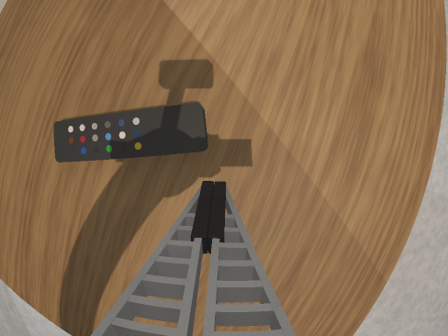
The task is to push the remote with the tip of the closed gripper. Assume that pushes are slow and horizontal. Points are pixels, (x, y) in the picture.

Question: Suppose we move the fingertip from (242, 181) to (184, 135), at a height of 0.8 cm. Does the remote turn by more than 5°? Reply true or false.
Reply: true
